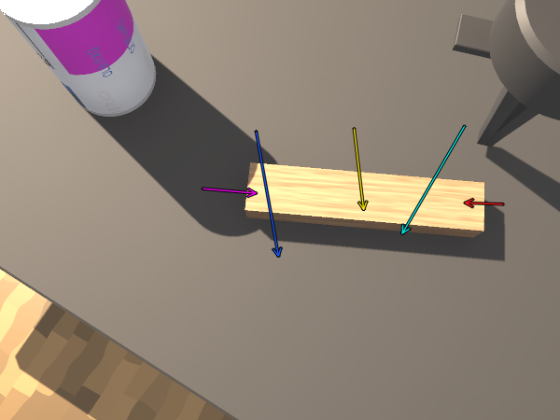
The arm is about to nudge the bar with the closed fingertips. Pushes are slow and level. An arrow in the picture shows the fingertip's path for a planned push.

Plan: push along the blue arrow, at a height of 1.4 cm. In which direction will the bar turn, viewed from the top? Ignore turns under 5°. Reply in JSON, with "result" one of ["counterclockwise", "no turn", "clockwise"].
{"result": "counterclockwise"}
